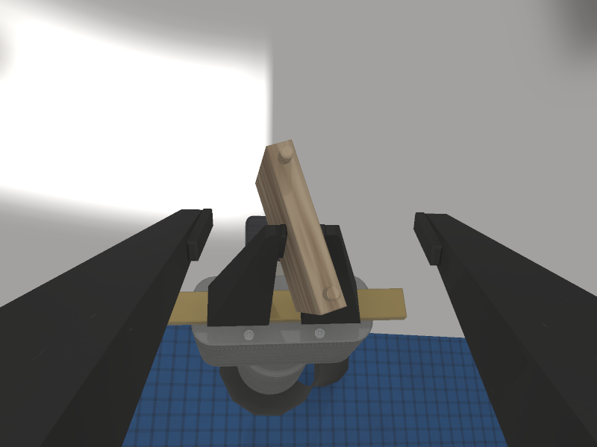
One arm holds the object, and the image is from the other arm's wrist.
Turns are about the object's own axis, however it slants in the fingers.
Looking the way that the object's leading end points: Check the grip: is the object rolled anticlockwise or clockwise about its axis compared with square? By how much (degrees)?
17 deg clockwise

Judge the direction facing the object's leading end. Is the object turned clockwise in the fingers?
no

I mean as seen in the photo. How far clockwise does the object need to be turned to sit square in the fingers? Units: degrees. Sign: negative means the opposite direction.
17
